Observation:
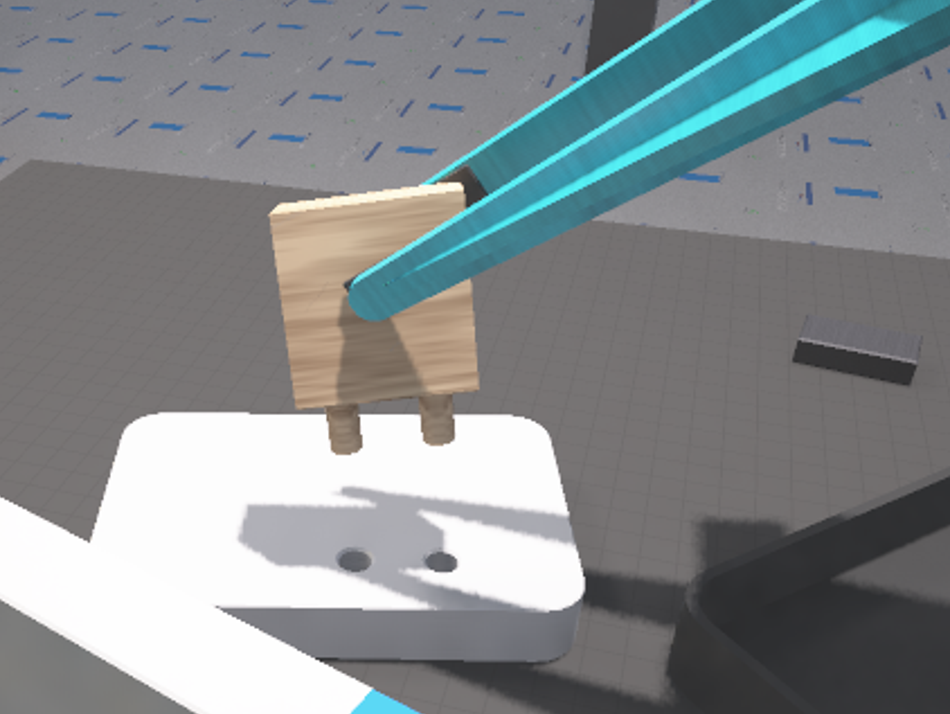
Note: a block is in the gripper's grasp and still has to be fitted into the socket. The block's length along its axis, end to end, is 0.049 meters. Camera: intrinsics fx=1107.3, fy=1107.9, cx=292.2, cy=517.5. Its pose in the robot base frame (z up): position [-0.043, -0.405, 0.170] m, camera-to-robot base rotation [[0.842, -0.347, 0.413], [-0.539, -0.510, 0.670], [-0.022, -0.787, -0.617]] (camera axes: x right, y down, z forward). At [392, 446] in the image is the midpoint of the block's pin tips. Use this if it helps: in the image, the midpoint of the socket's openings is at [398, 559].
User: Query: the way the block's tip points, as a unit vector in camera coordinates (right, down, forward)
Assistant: [0.13, 0.92, 0.36]
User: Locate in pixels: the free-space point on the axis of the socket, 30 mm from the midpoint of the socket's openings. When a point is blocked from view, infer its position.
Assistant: [404, 444]
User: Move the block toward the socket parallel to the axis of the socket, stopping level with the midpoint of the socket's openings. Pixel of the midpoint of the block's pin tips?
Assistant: [388, 551]
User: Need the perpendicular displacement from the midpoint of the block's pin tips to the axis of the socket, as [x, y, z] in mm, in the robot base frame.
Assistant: [0.1, -3.5, 0.0]
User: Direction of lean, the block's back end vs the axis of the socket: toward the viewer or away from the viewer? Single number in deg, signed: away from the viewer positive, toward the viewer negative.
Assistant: 16
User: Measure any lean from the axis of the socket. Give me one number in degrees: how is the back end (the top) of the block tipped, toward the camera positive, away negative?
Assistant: -16°
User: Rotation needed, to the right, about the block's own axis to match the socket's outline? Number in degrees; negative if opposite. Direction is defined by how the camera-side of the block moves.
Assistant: 1
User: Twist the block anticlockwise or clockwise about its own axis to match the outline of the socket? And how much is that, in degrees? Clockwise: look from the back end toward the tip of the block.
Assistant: Anticlockwise, 1 degree
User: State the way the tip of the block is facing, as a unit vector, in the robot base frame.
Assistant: [-0.06, -0.31, -0.95]
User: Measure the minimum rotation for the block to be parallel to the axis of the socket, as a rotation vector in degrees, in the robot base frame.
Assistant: [18, -4, 0]
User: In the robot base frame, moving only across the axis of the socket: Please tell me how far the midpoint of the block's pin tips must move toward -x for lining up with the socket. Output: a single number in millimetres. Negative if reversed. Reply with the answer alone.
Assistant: -0.1
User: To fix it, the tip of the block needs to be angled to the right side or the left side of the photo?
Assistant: It needs to be angled to the left side.
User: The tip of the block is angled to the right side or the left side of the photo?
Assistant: It is angled to the right side.
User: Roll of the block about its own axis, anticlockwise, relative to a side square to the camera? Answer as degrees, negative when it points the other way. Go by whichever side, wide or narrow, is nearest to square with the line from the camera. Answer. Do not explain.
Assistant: -2
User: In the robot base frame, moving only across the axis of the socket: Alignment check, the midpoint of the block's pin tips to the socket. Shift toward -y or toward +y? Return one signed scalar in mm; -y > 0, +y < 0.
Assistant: 3.5
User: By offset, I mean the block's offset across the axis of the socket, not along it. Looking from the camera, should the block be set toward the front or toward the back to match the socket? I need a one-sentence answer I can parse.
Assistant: It should be set toward the front.
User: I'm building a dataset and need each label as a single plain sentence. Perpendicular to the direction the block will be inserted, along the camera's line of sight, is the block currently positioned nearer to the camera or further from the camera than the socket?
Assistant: It is positioned further from the camera.
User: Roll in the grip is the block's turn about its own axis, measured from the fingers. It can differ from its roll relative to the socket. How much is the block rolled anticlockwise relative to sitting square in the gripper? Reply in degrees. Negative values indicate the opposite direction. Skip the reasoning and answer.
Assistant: 13
